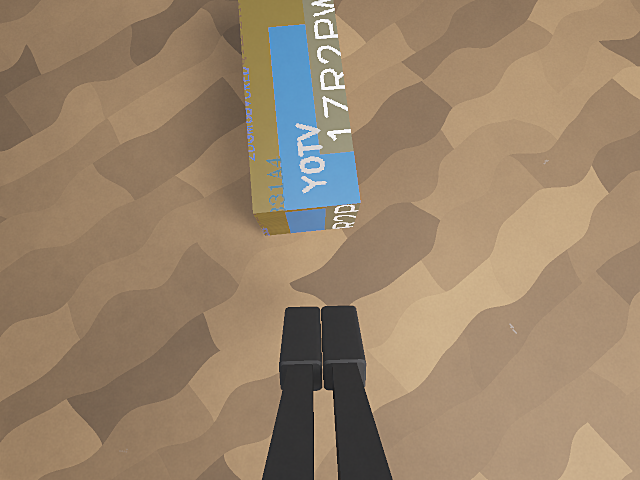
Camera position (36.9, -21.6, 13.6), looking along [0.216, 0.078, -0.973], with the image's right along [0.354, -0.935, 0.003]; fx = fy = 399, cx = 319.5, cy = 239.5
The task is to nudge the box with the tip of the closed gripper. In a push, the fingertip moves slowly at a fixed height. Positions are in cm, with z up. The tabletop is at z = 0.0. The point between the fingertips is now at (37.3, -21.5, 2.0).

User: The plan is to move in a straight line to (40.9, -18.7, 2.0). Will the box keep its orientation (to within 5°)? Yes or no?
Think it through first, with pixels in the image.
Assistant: The push goes from (320, 318) to (277, 175).
In the image, it goes mostly up.
The center of mass is at (297, 116). Projected to the push's height, it's at (296, 104).
The push's line passes left of the center of mass.
Pushing up, left of the center of mass, turns it clockwise.
Answer: No

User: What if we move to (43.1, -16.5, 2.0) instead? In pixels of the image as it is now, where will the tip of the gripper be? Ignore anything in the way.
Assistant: (238, 94)
